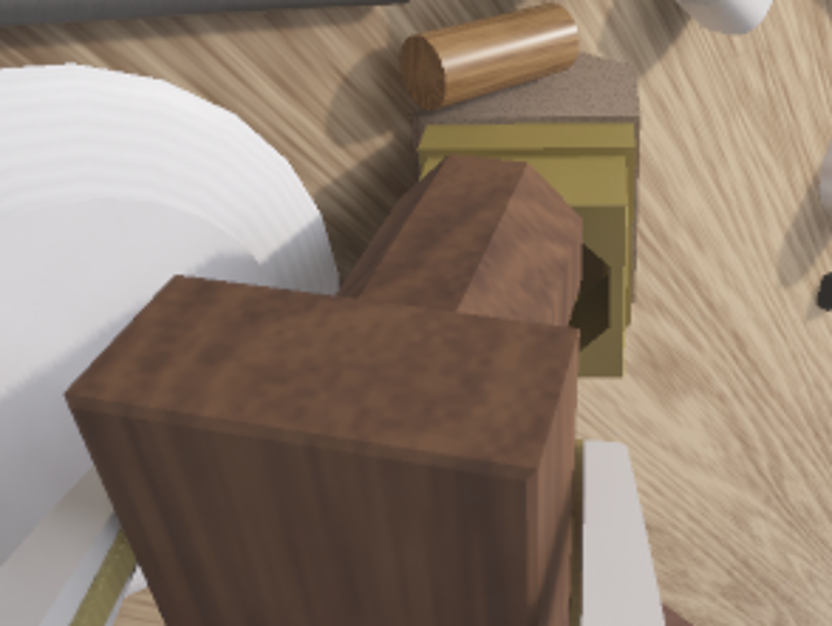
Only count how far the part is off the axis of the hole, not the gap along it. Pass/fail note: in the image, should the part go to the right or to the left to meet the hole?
To the right

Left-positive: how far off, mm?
7.9 mm

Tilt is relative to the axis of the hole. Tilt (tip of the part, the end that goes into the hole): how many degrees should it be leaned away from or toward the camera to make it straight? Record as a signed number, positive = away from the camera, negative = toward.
4.3°

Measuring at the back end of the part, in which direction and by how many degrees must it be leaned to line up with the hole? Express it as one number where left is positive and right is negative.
-8.5°

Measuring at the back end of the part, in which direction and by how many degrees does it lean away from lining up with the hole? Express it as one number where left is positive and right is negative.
+8.5°

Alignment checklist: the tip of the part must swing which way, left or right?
left

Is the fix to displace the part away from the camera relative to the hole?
Yes
